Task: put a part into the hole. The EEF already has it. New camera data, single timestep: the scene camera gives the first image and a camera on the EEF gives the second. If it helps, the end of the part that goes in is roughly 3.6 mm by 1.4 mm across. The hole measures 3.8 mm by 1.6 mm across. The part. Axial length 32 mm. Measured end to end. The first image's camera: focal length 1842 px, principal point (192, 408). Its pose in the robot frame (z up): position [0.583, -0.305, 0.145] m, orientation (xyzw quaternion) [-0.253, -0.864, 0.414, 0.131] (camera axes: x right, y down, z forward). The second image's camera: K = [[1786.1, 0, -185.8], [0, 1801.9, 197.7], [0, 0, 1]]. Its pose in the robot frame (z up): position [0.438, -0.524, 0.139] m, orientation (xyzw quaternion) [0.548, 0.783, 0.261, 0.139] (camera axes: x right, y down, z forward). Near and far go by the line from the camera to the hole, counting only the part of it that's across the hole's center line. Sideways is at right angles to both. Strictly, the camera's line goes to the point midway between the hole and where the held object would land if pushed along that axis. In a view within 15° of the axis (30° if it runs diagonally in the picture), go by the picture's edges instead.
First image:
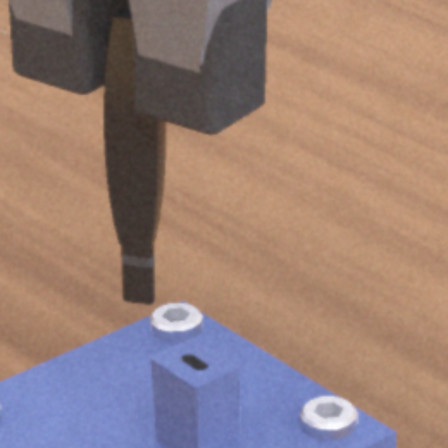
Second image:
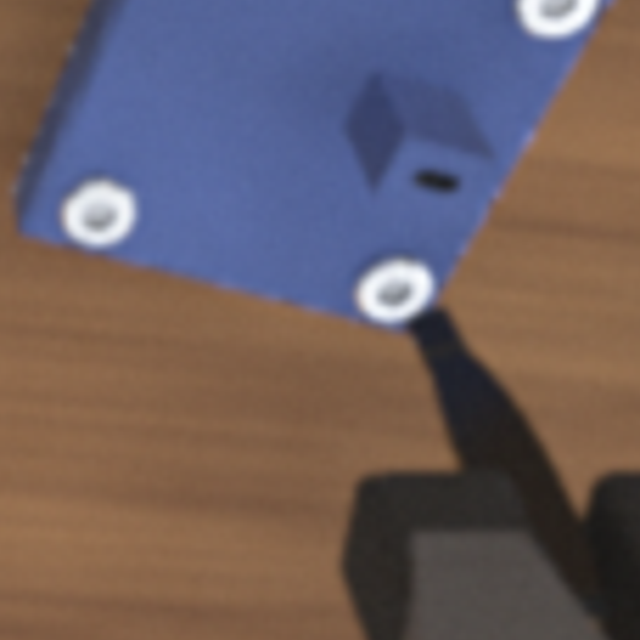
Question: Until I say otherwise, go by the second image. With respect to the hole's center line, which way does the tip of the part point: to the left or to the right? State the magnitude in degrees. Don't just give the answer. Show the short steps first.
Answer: Tip at (426, 316)
20 mm back along its center line: (513, 485)
If it were straight, that would be at (502, 491)
The difference has a component of 12.4 px to the right
At about 15.21 px/mm, that's 12.4 / 15.21 = 0.8 mm
Its rear end leans asin(0.8 / 20) = 2° that way, so its tip points to the left
Final answer: left, 2 deg
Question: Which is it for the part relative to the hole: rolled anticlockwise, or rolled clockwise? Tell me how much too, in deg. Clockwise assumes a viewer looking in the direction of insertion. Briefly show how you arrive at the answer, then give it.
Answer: Across its tip, its midline runs from (403, 323) to (448, 309)
Matched to the hole, that would run from (405, 311) to (446, 321)
So it's rolled about 37° anticlockwise
Final answer: anticlockwise, 37 deg
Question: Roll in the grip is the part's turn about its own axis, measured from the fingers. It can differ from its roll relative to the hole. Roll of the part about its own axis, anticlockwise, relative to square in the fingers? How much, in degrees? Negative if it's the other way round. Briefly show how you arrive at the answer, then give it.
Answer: Across its tip, its midline runs from (403, 323) to (448, 309)
Square in the fingers, that would run from (403, 316) to (448, 316)
So it's rolled about 21° anticlockwise
Final answer: 21
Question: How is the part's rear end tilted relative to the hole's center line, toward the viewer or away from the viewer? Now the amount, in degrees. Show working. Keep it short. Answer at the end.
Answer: Tip at (426, 316)
20 mm back along its center line: (513, 485)
If it were straight, that would be at (502, 491)
The difference has a component of 0.6 px toward the viewer
At about 10.82 px/mm, that's 0.6 / 10.82 = 0.1 mm
Its rear end leans asin(0.1 / 20) = 0° that way
Final answer: 0 deg
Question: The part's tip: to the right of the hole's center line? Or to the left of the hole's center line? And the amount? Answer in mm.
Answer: left, 5.1 mm
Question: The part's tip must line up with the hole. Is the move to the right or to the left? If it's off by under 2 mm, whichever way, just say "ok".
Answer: right
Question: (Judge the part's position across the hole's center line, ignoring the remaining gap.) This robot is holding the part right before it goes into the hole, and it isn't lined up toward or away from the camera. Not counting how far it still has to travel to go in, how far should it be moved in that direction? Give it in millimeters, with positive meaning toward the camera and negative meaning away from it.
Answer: +4.0 mm
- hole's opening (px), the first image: (194, 362)
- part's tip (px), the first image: (138, 300)
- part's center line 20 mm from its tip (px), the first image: (135, 128)
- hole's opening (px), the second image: (436, 181)
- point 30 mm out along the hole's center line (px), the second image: (556, 421)
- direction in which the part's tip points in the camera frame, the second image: [-0.01, -0.52, 0.85]
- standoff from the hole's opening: 10.2 mm
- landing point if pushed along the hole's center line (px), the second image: (393, 242)
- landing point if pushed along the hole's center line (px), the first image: (144, 381)
